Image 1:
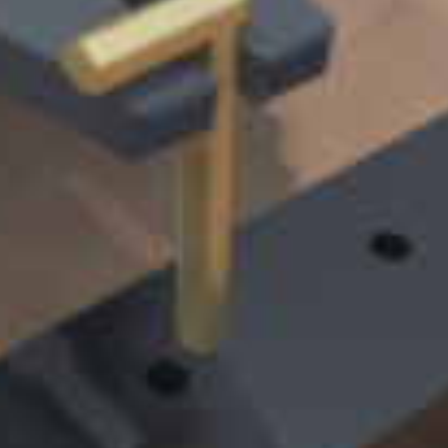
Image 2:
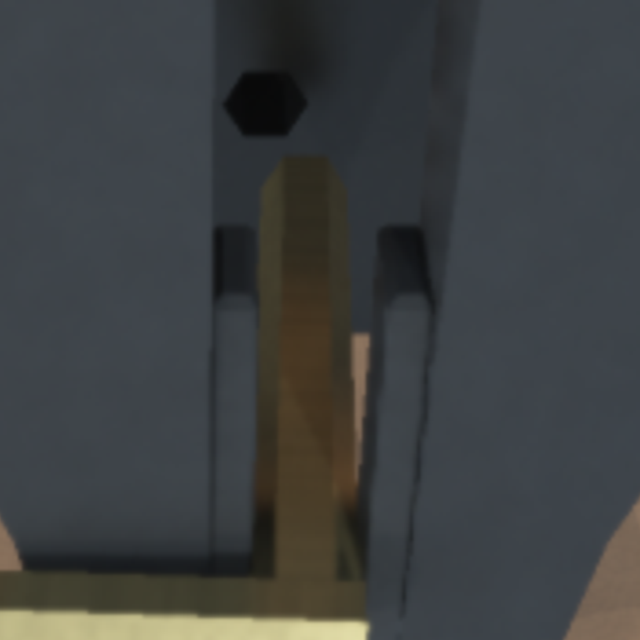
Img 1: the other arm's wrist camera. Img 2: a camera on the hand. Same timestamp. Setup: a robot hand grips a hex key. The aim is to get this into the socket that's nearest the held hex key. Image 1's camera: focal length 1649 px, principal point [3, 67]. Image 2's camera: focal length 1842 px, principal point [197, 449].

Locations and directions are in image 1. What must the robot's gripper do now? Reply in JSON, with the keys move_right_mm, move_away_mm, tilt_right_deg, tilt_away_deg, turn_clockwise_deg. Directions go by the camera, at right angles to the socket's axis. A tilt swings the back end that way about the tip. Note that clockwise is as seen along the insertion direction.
{"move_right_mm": -2.5, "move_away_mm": -0.3, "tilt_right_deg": 5, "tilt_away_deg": -1, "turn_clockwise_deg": -1}
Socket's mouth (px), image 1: [166, 378]
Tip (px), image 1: [200, 337]
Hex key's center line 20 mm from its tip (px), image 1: [204, 165]
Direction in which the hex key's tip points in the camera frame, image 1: [0.05, 0.81, 0.58]
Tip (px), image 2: [304, 186]
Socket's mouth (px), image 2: [265, 104]
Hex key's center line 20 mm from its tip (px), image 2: [303, 401]
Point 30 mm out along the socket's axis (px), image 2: [284, 468]
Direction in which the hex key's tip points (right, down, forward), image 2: [0.05, -0.60, 0.80]
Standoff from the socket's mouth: 6 mm
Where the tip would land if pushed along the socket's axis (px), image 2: [299, 129]
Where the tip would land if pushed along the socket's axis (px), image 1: [194, 380]

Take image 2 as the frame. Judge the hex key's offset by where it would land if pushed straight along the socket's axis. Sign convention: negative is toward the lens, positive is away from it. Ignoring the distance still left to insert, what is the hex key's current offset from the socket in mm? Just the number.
2

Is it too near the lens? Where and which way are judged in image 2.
No
